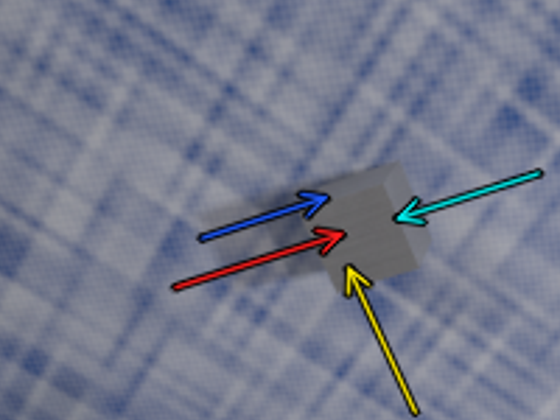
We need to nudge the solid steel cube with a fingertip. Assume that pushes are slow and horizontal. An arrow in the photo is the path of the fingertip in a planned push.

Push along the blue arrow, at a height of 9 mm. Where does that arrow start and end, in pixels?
From [201, 238] to [325, 197]

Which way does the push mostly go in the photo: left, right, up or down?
right

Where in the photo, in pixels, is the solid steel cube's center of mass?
[368, 226]

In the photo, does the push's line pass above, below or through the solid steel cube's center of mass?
Above it

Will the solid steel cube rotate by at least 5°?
Yes.
